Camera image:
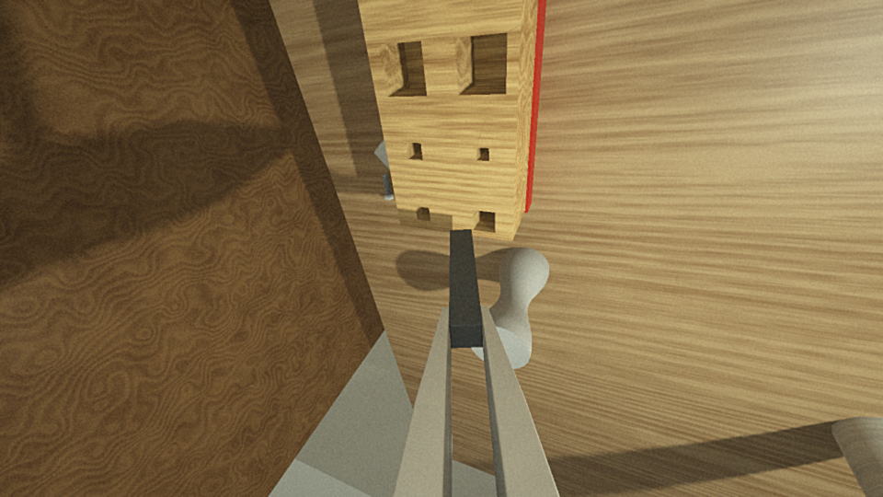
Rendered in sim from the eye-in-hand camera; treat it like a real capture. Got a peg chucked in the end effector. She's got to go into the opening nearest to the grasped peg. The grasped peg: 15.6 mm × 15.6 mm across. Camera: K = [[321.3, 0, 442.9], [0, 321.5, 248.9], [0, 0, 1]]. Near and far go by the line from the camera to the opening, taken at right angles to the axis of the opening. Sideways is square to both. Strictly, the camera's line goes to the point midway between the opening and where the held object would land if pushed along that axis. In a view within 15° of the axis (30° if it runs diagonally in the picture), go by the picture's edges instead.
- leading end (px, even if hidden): (461, 238)
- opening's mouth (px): (483, 221)
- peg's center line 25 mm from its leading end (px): (462, 256)
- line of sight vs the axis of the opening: 34°
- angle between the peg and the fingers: 0°
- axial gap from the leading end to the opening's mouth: 20.9 mm
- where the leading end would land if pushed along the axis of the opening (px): (470, 224)
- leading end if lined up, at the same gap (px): (475, 235)

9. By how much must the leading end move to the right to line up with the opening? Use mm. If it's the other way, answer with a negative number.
7.8

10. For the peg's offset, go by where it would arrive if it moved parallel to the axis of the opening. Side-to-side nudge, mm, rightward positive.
7.8 mm

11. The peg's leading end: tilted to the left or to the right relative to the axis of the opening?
left

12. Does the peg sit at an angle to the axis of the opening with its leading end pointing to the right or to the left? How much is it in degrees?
left, 17°

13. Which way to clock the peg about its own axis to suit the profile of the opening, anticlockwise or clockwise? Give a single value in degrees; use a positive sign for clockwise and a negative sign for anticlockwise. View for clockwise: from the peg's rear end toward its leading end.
0

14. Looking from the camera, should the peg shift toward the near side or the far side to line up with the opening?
Near side

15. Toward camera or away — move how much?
9.1 mm toward the camera.

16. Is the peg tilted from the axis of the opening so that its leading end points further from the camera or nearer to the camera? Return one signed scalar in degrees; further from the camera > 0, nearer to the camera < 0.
14

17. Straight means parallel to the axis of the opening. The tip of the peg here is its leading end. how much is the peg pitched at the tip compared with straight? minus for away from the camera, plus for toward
-14°
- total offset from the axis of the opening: 12.0 mm
